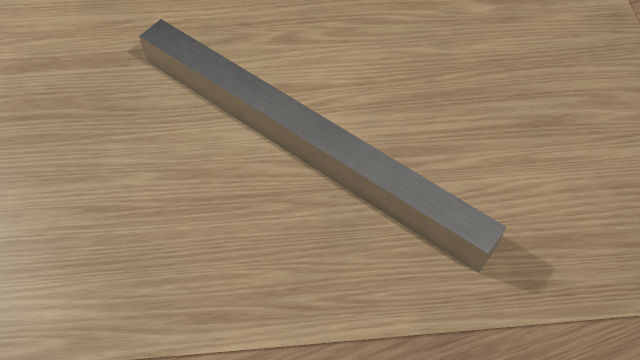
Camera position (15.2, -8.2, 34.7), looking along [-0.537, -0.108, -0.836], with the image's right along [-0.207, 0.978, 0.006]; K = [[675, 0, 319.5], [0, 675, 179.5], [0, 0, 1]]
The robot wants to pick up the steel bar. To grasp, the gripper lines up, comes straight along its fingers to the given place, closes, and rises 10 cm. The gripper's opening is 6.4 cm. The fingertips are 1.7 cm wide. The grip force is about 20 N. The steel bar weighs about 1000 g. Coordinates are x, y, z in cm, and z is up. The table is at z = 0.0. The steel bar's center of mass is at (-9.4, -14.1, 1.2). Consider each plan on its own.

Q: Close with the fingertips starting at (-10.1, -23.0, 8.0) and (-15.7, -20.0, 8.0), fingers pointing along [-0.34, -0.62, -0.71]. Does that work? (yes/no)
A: no

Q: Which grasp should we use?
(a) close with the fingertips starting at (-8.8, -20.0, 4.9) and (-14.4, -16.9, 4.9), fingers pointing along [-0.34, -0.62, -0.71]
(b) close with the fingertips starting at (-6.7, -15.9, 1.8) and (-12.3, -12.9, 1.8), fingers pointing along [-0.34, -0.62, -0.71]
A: (b)

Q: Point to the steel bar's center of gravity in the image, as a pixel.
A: (305, 134)

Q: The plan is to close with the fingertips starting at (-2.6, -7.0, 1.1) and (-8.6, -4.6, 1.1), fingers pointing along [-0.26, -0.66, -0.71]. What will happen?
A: It swings in the fingers, since they grip too far from its center of mass.
